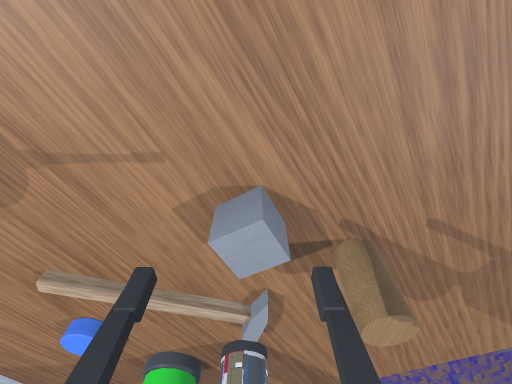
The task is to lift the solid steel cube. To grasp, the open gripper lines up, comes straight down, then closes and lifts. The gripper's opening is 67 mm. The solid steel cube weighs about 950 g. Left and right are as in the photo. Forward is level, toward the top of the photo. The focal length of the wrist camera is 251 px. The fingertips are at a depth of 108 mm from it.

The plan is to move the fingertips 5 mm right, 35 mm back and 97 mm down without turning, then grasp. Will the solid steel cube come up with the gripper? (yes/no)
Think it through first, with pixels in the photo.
Open fingertips: (210, 208) and (291, 207)
Their height above the table: 26 mm
Way in: clear.
The fingers overlap it by 23 mm from their tips.
They meet a corner or a slope.
That's too steep for friction to hold.
Answer: no

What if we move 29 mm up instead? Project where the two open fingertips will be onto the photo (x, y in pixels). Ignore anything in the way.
(126, 343) and (327, 342)

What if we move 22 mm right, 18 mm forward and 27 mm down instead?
(212, 203) and (350, 203)

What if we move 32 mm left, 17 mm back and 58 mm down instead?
(143, 220) and (244, 219)

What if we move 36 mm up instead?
(117, 366) and (333, 365)
